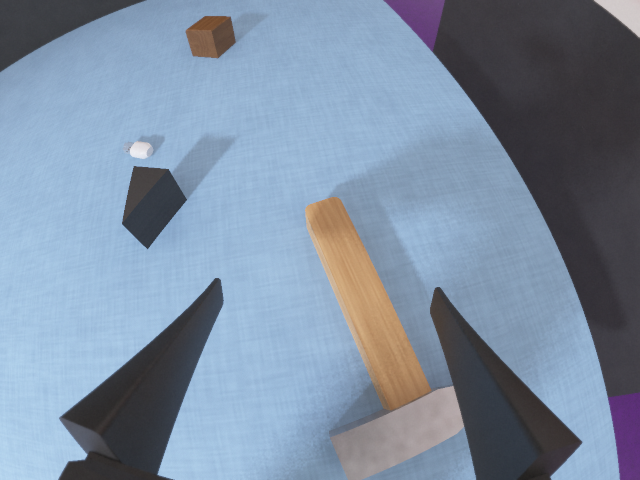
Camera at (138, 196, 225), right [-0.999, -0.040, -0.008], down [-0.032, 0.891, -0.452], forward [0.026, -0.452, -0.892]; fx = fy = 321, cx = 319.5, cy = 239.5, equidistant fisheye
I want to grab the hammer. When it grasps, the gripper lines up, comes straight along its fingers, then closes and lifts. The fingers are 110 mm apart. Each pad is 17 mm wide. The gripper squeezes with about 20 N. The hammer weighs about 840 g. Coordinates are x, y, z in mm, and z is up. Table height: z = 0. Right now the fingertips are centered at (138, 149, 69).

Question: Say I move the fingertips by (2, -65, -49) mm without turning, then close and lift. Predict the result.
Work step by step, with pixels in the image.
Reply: Open fingertips: (252, 227) and (400, 233)
Their height above the table: 20 mm
Way in: clear.
The fingers overlap it by 16 mm from their tips.
They meet a corner or a slope.
That's too steep for friction to hold.
Answer: It slips out of the fingers as they lift.

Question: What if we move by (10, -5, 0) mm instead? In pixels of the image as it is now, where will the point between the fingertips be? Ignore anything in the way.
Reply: (307, 286)
